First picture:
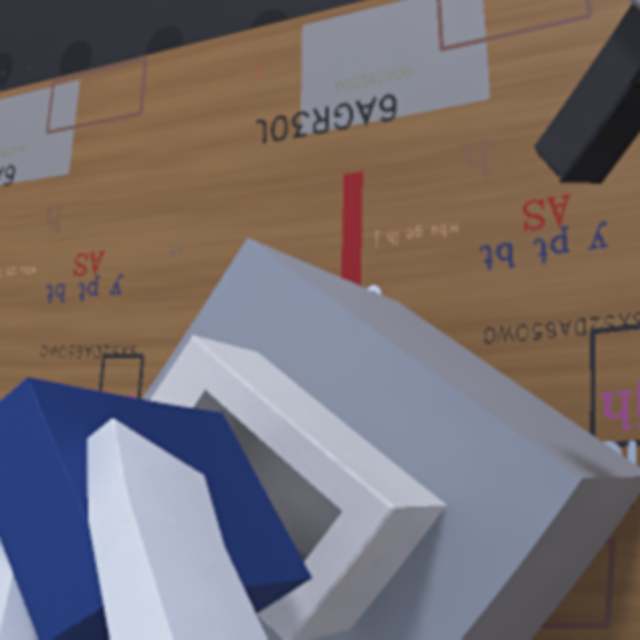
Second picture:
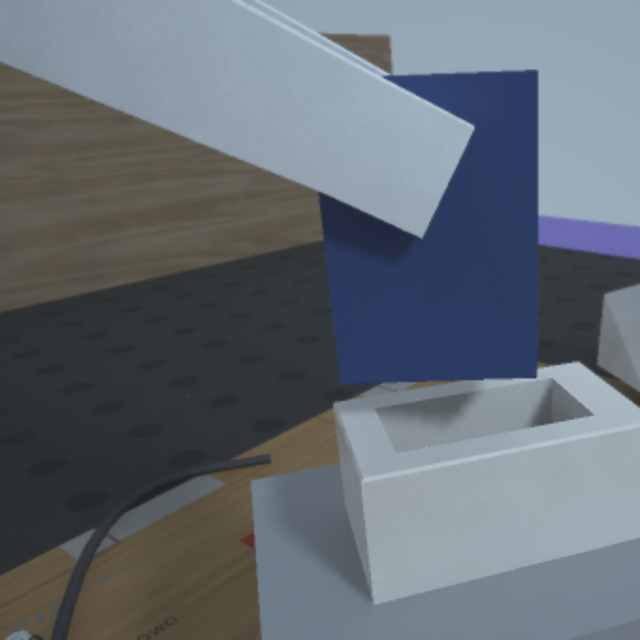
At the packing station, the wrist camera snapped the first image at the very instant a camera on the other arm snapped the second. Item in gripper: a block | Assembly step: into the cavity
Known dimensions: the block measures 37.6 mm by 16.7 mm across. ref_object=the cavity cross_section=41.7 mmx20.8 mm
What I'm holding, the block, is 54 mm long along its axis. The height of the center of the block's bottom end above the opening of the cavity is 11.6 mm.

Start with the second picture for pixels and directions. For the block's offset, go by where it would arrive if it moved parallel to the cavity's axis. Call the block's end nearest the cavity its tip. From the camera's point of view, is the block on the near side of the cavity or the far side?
The near side.

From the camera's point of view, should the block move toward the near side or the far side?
Toward the far side.

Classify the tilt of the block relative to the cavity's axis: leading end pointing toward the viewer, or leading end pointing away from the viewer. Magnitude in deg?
0 degrees

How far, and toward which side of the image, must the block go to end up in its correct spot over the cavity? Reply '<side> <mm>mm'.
right 8.1mm

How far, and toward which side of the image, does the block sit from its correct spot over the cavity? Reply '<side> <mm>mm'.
left 8.1mm

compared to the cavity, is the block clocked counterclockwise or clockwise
clockwise

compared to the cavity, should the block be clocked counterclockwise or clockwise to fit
counterclockwise
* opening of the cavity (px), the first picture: [241, 487]
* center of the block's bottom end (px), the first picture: [234, 516]
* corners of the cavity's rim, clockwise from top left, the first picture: [205, 388], [342, 511], [280, 592], [152, 464]
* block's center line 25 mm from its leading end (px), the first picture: [153, 515]
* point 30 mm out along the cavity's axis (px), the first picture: [151, 482]
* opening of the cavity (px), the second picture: [482, 411]
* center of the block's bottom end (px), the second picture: [440, 365]
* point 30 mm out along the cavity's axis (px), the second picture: [477, 272]
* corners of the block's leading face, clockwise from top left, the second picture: [354, 353], [530, 347], [537, 378], [340, 384]
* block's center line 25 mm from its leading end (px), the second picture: [433, 242]
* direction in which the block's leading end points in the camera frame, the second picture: [0.04, 0.93, 0.37]
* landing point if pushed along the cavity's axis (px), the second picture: [443, 416]
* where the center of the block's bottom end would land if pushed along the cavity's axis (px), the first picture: [265, 516]

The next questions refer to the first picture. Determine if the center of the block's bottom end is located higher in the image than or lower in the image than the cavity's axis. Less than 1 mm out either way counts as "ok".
lower

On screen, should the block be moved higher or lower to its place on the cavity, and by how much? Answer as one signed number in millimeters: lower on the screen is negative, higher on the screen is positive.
+5.8 mm

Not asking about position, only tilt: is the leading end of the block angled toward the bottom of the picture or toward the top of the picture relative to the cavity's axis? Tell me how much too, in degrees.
0 degrees

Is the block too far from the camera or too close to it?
Too close to the camera, by 5.9 mm.

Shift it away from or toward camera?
Away
